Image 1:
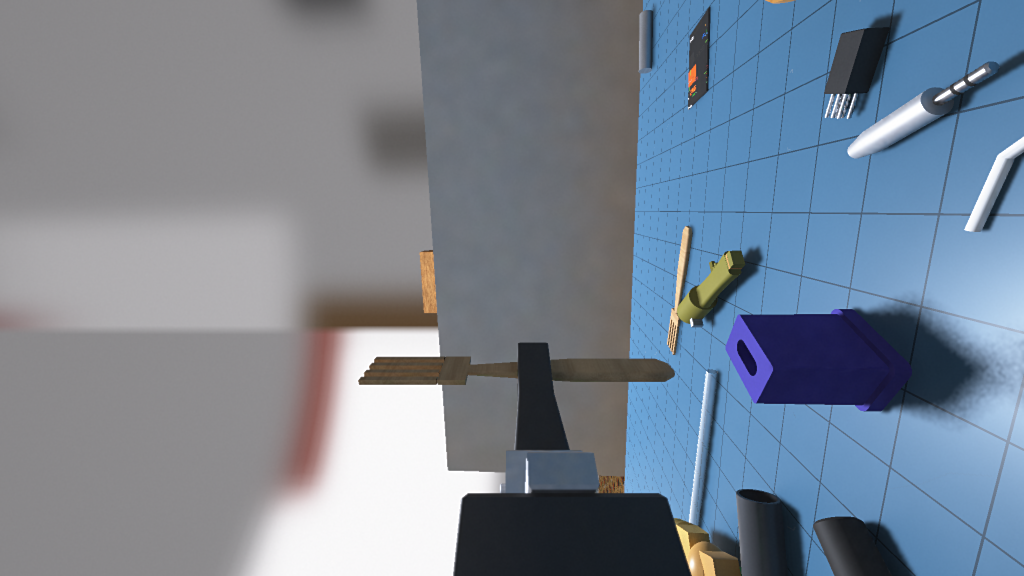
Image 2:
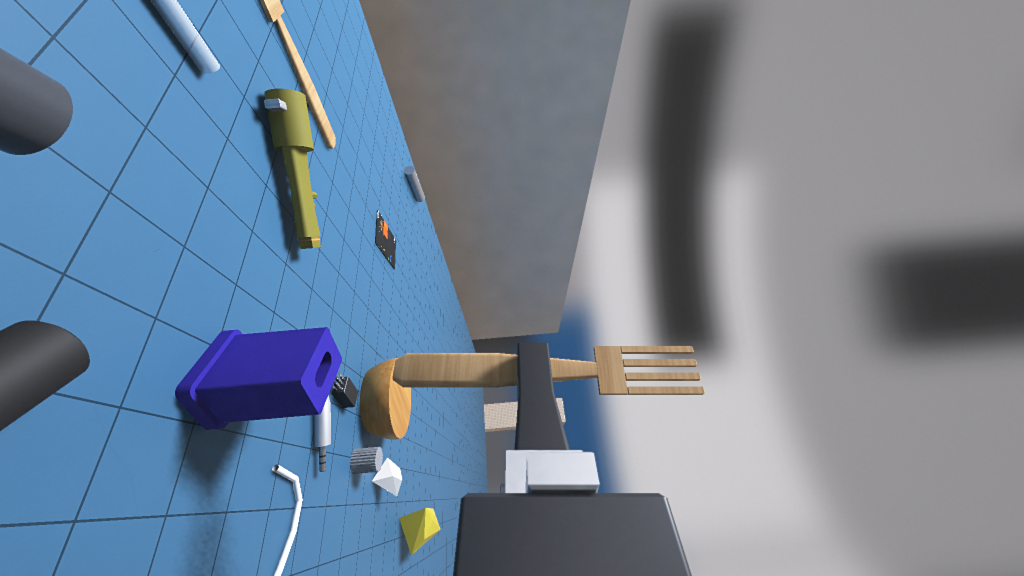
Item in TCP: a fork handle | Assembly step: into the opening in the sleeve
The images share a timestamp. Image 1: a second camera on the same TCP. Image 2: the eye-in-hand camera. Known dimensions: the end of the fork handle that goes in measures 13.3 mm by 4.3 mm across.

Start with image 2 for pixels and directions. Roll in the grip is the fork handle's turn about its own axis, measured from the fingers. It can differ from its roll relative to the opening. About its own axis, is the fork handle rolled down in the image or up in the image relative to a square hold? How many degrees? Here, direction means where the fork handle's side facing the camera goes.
down, 20.7 deg

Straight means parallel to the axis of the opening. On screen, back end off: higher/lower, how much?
Lower, 4.8°

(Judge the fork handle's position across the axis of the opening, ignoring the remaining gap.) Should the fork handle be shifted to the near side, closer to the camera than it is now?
No

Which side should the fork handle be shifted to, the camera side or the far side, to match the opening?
The far side, 4.7 mm.

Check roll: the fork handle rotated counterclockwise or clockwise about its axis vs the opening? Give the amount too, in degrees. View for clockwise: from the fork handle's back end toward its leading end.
counterclockwise, 20.7 deg
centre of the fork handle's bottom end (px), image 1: (670, 369)
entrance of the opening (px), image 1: (746, 357)
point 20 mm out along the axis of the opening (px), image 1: (691, 356)
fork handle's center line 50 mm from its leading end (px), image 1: (537, 369)
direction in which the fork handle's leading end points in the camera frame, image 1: [1.00, 0.00, 0.00]
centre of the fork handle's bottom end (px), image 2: (394, 369)
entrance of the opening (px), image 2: (323, 369)
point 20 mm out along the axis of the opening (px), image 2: (375, 364)
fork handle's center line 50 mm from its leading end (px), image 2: (527, 369)
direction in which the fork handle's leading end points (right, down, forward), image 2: [-1.00, 0.00, 0.00]
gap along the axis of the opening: 28.9 mm
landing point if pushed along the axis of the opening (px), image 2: (317, 376)
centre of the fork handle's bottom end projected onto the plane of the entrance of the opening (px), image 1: (751, 370)
